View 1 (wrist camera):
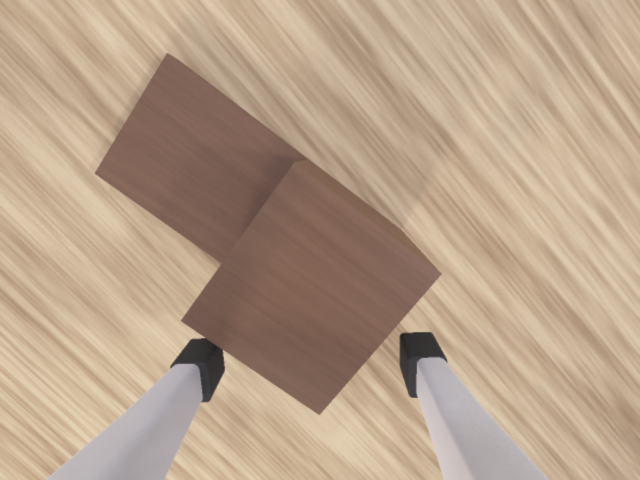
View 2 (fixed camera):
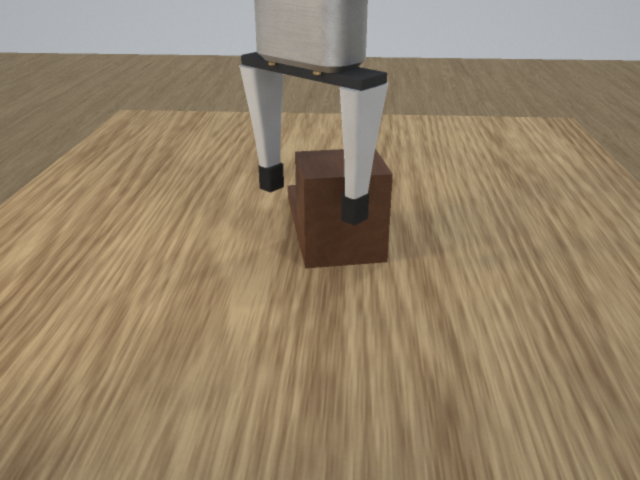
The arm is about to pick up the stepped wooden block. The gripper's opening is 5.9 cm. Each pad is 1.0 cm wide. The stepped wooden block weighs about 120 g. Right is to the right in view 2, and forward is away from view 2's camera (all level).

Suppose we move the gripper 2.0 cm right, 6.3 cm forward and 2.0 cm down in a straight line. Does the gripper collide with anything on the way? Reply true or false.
true
